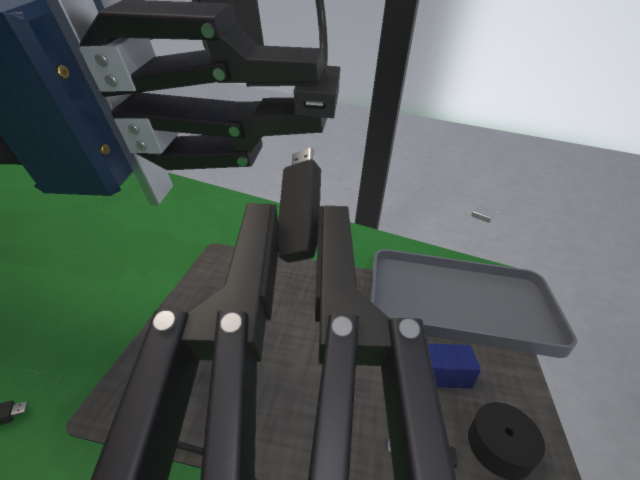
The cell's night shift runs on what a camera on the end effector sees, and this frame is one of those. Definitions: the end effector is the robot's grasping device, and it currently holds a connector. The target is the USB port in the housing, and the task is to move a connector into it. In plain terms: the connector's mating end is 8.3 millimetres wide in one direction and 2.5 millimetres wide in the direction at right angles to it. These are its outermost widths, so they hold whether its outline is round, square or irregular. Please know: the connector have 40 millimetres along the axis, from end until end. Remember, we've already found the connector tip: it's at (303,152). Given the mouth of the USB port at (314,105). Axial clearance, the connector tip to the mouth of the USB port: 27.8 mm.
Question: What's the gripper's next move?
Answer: Tilt the connector's tail end 8° to the left and 15° toward the viewer, pivoting on its tip. Roll it 28° clockwise, as seen from its tail end. Move the connector 3.9 mm toward the viewer. Then push it straight in.

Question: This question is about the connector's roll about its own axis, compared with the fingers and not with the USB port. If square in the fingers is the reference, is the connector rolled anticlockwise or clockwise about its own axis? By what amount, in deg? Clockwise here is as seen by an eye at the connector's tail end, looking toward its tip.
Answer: 28° anticlockwise

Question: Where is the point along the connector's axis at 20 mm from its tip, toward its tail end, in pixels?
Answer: (300,201)

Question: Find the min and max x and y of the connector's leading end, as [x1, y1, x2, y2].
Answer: [292, 147, 314, 157]

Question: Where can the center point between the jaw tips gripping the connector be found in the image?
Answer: (298,221)

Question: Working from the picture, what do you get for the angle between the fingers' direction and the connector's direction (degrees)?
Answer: 6

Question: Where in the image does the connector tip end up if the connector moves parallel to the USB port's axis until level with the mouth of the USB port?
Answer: (313,114)

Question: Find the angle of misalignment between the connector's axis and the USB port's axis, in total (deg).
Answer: 17
